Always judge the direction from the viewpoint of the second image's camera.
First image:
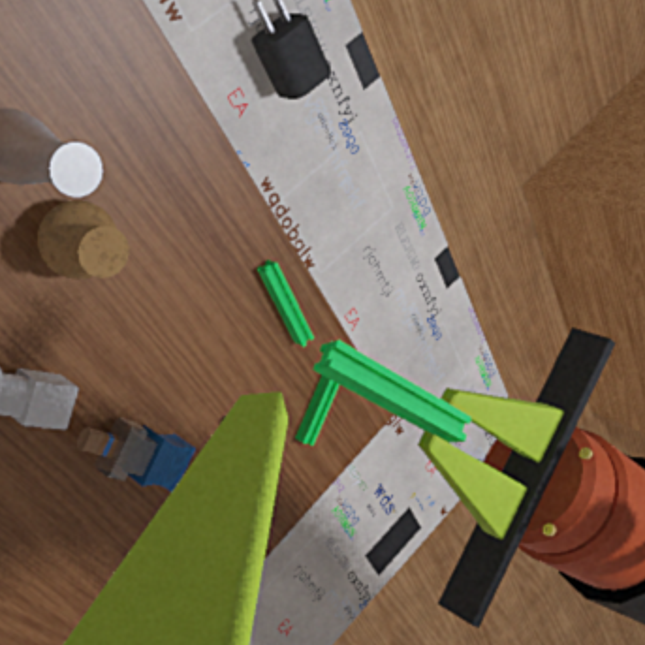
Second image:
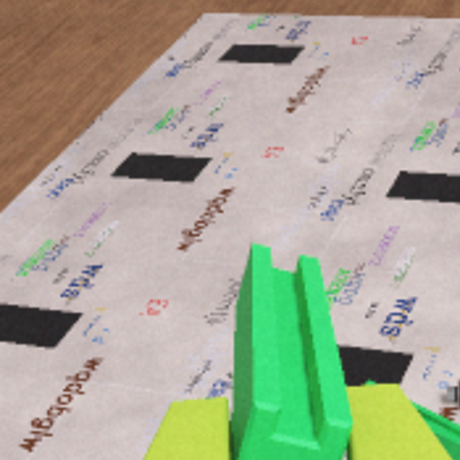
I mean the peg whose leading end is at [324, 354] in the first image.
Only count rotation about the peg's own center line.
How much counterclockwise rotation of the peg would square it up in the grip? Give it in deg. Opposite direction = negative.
19
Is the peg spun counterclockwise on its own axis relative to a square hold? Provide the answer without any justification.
No
